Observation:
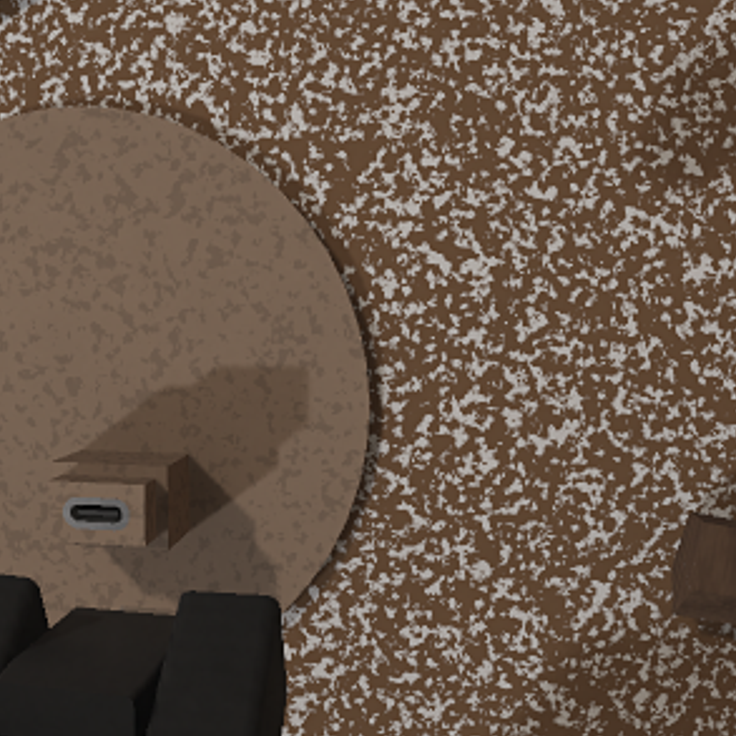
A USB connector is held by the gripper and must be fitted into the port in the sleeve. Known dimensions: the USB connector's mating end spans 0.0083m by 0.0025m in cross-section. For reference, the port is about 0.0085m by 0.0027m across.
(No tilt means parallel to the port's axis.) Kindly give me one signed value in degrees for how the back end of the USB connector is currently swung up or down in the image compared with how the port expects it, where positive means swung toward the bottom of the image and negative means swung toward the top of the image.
+1.6°
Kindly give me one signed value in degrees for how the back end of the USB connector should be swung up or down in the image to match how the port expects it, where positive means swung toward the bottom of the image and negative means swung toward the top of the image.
-1.6°
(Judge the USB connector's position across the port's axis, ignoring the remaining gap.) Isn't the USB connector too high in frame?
No
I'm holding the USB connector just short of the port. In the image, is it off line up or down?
down
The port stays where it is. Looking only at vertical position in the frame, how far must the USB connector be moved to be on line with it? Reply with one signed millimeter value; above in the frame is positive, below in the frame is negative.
+2.6 mm
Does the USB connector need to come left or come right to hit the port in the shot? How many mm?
Left, 20.8 mm
